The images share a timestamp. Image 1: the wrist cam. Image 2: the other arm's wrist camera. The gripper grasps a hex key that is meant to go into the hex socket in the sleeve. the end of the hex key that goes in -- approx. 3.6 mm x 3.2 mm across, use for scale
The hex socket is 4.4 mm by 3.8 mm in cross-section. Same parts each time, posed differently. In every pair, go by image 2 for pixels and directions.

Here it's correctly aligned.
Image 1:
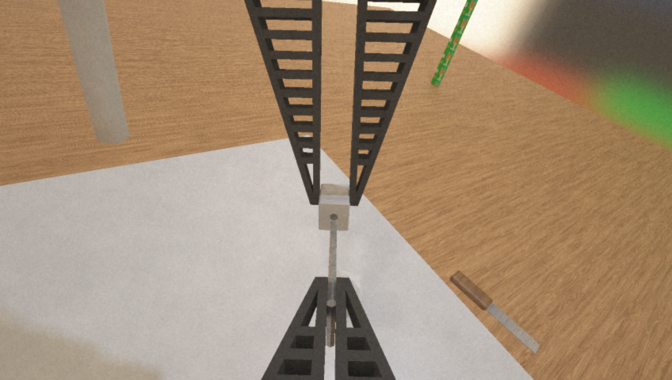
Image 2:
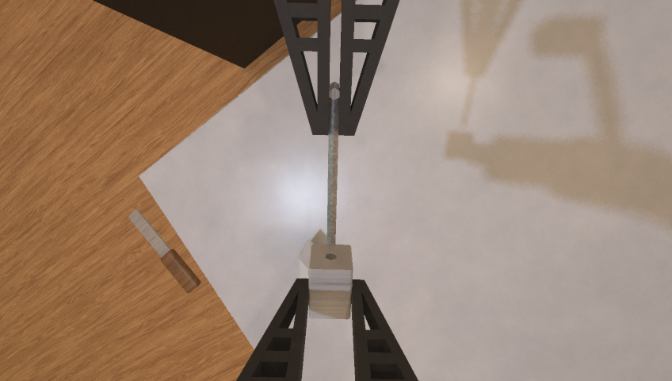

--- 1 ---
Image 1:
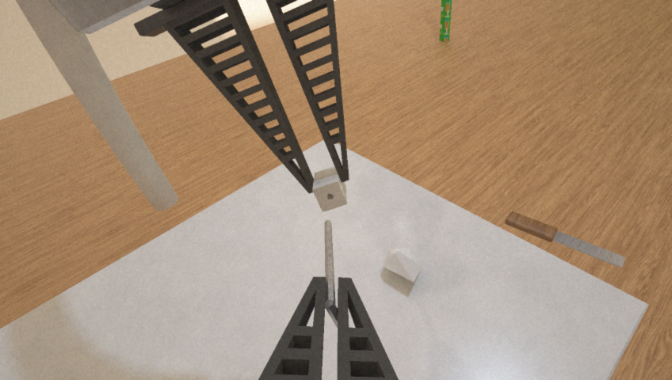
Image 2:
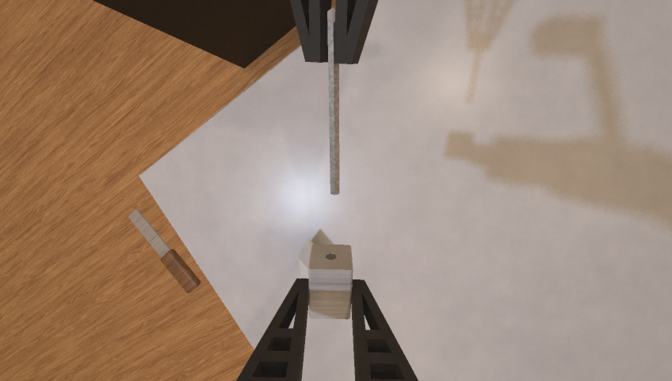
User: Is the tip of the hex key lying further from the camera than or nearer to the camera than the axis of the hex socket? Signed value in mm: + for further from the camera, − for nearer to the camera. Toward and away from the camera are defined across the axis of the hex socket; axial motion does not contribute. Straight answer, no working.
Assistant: 1
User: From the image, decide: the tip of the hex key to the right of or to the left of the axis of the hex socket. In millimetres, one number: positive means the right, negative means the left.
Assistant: 1
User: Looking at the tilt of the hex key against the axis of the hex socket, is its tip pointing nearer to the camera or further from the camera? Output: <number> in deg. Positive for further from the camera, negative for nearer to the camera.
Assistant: -1
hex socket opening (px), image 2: (330, 256)

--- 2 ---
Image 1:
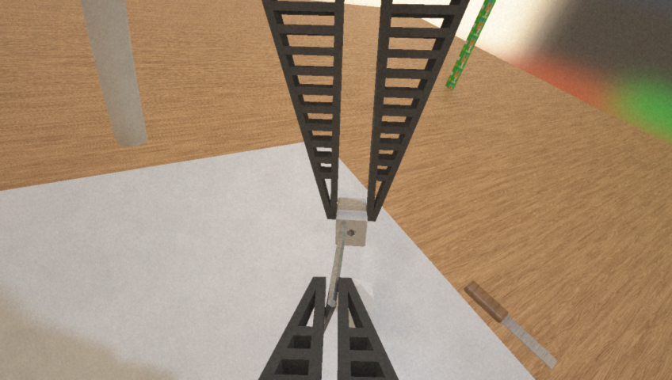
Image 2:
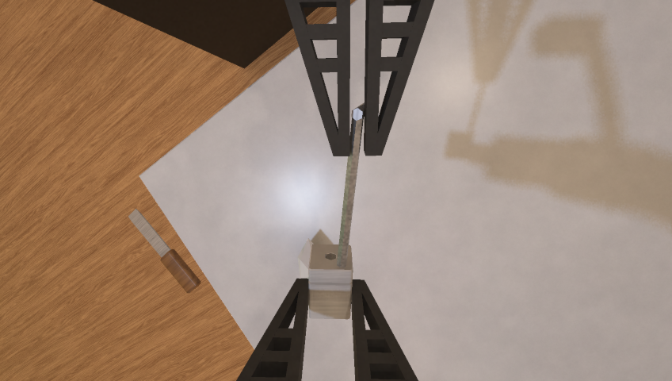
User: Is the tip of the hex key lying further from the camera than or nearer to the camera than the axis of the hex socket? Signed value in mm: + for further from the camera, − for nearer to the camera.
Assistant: -6
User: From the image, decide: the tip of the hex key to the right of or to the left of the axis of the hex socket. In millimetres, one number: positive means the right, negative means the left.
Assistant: 4
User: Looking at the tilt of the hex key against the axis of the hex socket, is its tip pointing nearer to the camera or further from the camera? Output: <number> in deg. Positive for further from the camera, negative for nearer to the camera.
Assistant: 0
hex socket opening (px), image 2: (330, 256)

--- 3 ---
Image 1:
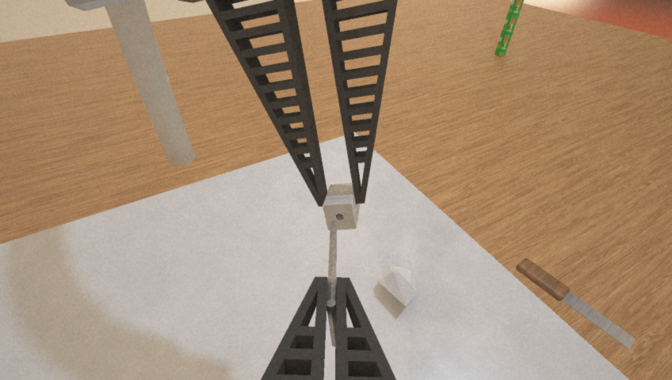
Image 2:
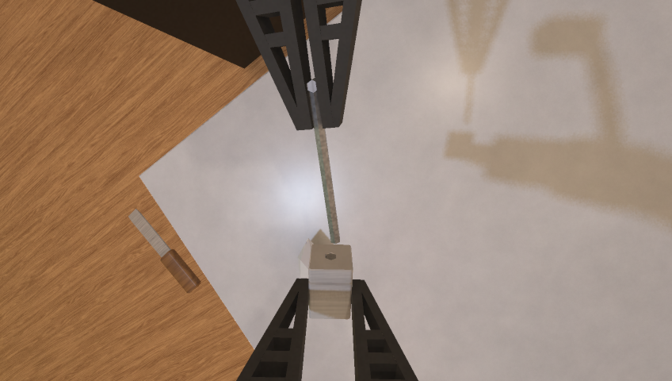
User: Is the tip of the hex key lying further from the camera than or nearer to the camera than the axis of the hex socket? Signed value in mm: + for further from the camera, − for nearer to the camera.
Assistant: -2
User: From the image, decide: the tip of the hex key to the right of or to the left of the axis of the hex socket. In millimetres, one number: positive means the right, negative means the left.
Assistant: 2
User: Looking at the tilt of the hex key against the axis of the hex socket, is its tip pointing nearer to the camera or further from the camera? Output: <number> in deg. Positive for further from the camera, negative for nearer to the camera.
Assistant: 0
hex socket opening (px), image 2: (330, 256)

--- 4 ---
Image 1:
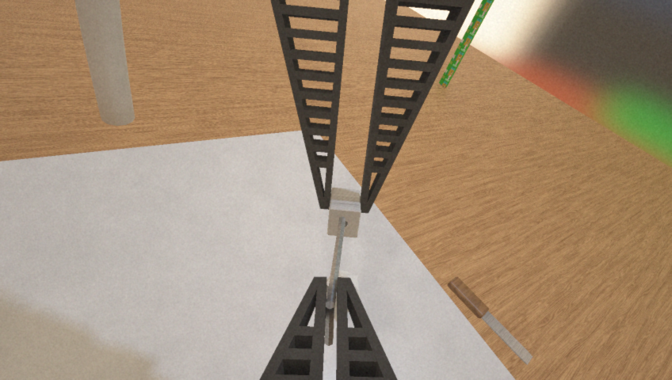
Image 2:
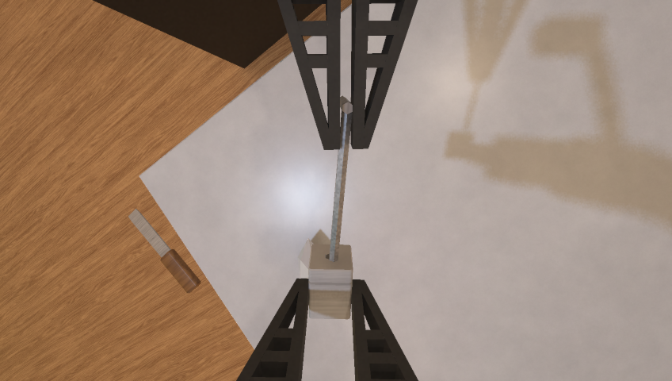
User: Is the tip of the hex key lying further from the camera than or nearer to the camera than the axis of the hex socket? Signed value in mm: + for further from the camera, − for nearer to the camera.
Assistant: -4
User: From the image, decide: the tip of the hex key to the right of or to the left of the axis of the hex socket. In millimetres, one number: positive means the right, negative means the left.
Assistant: 1
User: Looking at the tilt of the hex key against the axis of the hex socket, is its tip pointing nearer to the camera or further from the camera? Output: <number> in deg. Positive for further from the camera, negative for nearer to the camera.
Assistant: -3
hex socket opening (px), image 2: (330, 256)

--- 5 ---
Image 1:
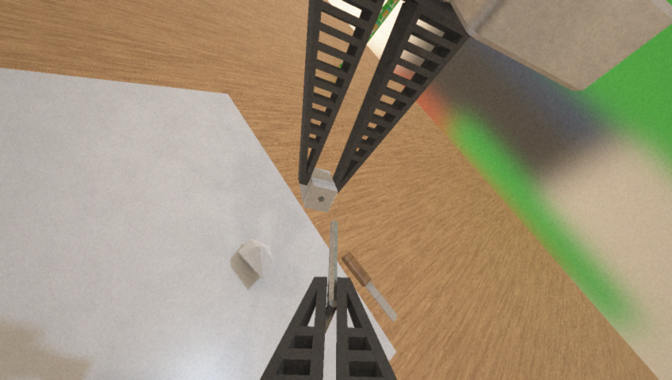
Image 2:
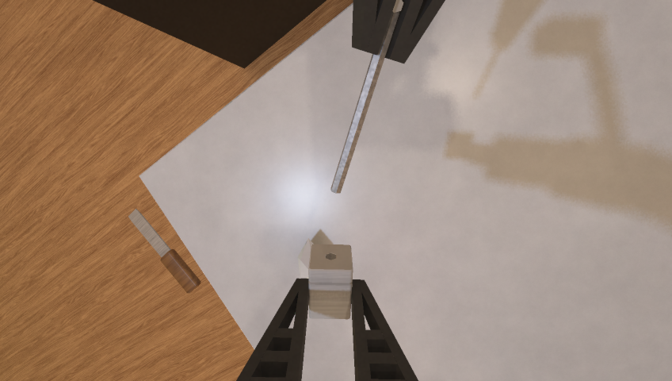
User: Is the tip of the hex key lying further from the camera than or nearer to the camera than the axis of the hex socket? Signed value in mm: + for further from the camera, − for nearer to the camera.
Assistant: -6
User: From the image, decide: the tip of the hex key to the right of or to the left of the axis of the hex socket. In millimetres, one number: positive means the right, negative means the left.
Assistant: 1
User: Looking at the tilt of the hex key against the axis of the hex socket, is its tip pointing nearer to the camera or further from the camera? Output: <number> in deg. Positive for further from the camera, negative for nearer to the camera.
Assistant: 1
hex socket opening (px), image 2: (330, 256)
